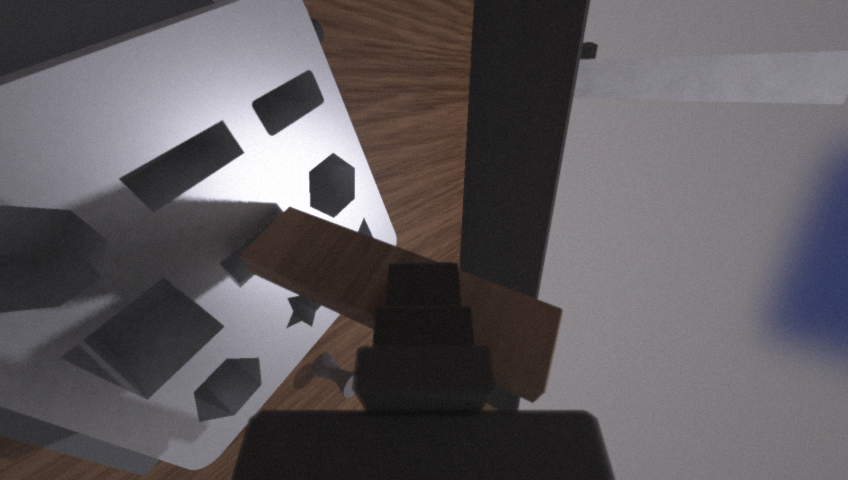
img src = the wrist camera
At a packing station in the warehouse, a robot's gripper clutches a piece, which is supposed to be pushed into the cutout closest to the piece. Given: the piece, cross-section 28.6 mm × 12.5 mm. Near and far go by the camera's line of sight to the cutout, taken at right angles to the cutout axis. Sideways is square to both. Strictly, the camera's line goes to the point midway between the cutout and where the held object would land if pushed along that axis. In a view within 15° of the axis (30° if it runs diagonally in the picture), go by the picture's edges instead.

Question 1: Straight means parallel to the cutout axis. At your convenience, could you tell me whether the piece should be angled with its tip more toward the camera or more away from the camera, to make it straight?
Away
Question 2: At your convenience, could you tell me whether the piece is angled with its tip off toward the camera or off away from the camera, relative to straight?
Toward
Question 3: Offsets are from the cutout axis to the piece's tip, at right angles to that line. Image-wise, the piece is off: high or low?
High
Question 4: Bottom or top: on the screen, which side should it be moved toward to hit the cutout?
bottom
